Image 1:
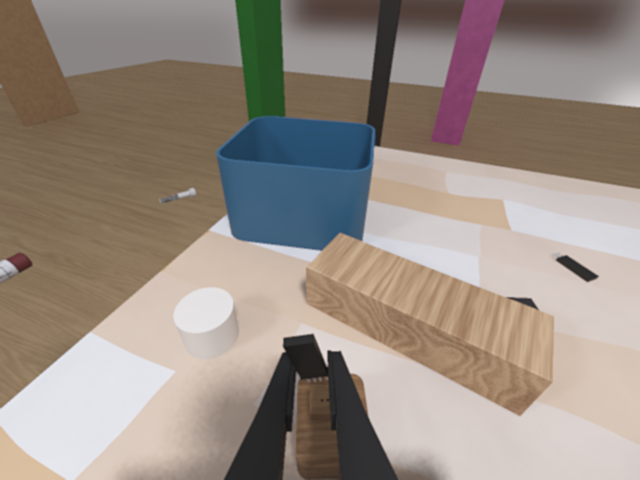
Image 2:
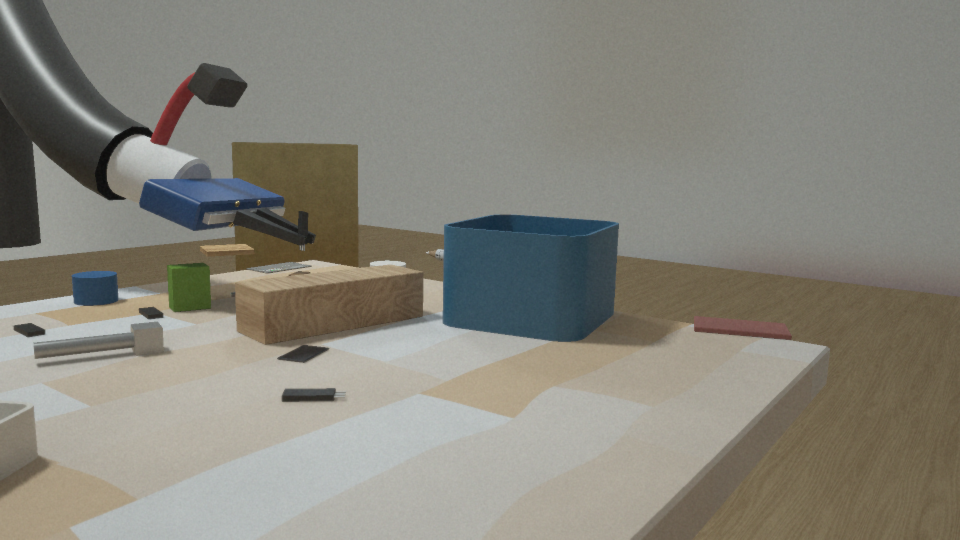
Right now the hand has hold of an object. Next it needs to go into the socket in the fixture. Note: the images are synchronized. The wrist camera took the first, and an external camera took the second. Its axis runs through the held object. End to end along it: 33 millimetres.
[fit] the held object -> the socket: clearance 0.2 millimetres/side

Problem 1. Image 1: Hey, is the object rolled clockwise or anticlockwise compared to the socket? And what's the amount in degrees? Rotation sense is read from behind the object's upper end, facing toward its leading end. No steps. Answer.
Clockwise, 1°
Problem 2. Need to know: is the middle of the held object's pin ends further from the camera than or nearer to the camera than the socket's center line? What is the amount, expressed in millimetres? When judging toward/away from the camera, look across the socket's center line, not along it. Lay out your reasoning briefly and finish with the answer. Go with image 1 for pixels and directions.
Image 1: leading end at (317, 380), socket at (330, 399)
Image 2: leading end at (302, 250), socket at (299, 273)
Let g be the gap along the axis, d the offset away from image 1's camera, and s the offset to the right in image 1
s ≈ -6.2 mm
In image 1 it looks 6.6 mm out along the axis: 0.42 g + 0.91 d + 0.04 s = 6.6
In image 2 it looks 19.1 mm out along the axis: 0.98 g - 0.1 d - 0.15 s = 19.1
Solving: g = 18.4 mm, d = -1.0 mm
Final answer: Nearer, 1.0 mm
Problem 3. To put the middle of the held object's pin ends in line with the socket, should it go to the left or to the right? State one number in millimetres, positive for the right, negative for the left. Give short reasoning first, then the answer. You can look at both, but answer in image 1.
Leading end at (317, 380), socket at (330, 399)
Gap along the axis ≈ 18.4 mm
Pushed straight in, it lands at (316, 400)
Its miss has a component of 13.7 px to the left
Scale that way ≈ 2.19 px/mm
Offset = 13.7 / 2.19 = 6.3 mm
Final answer: 6.3
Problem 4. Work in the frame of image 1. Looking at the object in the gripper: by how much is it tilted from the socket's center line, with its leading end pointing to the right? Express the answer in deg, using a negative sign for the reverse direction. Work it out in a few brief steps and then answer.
Leading end at (317, 380)
30 mm back along its center line: (300, 344)
If it were straight, that would be at (319, 337)
The difference has a component of 18.3 px to the left
At about 2.78 px/mm, that's 18.3 / 2.78 = 6.6 mm
Its upper end leans asin(6.6 / 30) = 13° that way, so its leading end points to the right
Final answer: 13
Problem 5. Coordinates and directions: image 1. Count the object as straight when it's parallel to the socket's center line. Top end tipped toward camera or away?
toward
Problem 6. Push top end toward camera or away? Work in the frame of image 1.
away
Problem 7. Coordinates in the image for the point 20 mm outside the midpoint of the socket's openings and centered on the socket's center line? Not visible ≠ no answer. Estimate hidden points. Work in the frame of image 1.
(332, 377)
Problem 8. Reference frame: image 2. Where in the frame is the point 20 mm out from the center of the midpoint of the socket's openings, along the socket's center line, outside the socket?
(299, 249)
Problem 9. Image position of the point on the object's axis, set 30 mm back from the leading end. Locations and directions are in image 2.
(303, 215)
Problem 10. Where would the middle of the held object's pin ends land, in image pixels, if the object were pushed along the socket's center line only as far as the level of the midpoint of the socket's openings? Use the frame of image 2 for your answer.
(302, 271)
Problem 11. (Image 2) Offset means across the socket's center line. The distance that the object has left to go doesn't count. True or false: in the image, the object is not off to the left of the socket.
True
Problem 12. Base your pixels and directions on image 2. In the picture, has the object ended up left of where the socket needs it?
No
